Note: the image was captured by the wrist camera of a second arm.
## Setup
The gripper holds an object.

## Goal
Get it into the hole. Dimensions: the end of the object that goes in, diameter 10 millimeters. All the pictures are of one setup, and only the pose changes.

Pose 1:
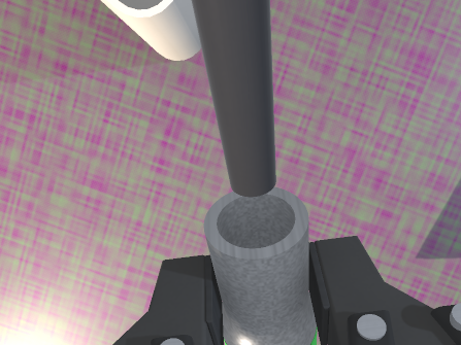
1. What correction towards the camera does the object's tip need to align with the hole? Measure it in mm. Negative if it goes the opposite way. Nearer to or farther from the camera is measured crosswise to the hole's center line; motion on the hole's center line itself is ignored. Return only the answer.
1.5
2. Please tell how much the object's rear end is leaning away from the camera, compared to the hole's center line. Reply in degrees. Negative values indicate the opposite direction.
0
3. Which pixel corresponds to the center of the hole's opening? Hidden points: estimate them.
(255, 219)
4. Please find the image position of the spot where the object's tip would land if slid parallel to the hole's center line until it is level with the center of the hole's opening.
(257, 213)
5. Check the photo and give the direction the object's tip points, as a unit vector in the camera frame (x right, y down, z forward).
[0.10, 0.67, 0.73]
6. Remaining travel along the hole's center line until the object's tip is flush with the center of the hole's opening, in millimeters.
7.6 mm

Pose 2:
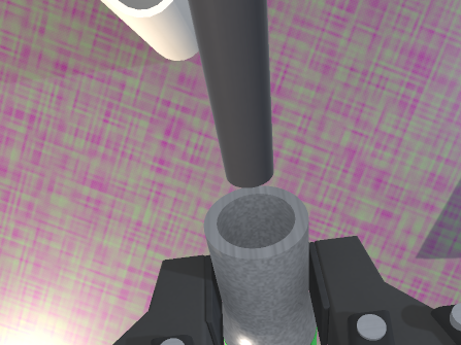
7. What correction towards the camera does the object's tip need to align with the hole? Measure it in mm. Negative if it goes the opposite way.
0.0
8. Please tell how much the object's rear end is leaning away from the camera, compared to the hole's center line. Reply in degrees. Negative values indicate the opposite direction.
0
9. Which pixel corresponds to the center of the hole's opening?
(255, 219)
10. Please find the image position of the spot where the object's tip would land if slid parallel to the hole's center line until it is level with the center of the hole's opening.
(255, 219)
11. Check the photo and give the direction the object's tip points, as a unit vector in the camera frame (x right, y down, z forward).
[0.10, 0.67, 0.73]
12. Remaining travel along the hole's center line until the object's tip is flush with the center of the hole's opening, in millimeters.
10.8 mm

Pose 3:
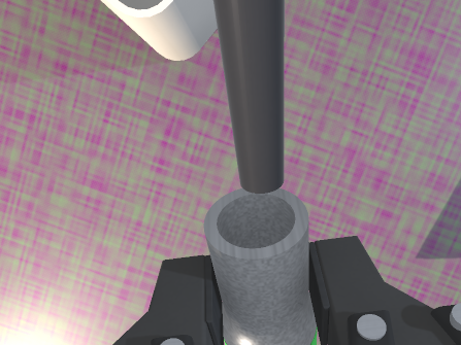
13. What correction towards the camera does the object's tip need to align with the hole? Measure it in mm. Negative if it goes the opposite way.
4.7
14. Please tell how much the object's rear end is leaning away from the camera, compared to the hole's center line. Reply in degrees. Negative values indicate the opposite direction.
5
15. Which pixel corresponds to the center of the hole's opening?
(255, 219)
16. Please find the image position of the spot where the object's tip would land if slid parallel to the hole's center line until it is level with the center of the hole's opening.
(264, 201)
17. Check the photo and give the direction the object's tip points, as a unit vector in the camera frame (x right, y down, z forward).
[0.08, 0.74, 0.66]
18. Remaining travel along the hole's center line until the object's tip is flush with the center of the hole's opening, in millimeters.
5.0 mm

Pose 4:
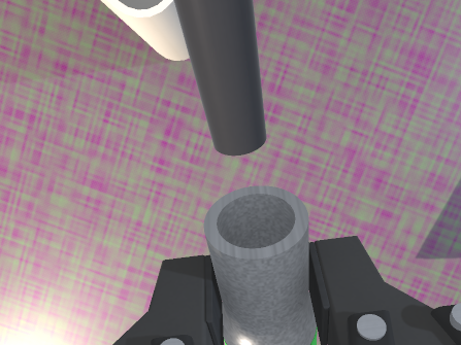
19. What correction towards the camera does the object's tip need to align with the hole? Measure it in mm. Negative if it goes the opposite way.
-2.1
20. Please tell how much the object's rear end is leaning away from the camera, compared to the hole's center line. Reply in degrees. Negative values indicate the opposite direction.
1
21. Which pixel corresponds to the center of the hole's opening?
(255, 219)
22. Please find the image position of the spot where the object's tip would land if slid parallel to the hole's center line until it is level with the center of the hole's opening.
(252, 227)
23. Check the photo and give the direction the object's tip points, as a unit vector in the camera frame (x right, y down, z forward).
[0.14, 0.68, 0.72]
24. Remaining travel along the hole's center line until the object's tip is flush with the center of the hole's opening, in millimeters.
18.7 mm

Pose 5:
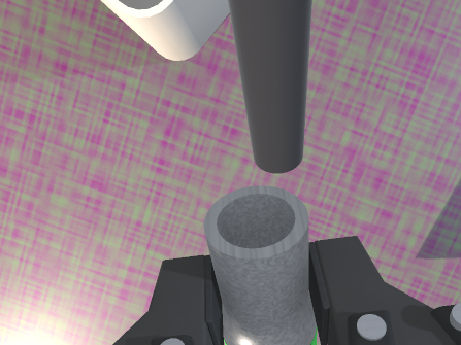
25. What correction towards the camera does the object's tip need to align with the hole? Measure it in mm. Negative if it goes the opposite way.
0.4
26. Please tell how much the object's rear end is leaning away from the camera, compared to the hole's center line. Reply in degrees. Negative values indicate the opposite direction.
-10
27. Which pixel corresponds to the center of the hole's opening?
(255, 219)
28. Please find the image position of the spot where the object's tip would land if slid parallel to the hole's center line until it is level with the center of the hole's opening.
(282, 215)
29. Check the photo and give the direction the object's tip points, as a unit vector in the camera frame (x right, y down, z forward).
[0.09, 0.53, 0.84]
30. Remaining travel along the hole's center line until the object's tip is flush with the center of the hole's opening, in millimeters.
13.5 mm

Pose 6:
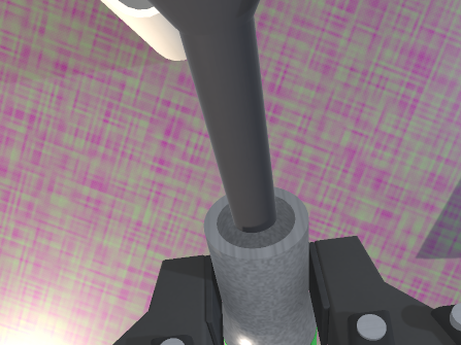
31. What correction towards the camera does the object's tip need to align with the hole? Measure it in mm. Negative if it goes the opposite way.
-0.2
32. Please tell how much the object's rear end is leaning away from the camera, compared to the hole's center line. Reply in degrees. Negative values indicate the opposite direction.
4
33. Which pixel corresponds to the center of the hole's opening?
(255, 219)
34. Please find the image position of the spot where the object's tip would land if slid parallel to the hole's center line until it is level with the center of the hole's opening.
(255, 220)
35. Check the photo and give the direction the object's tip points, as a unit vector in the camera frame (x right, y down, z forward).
[0.16, 0.72, 0.68]
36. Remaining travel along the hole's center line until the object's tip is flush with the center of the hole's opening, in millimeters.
0.5 mm
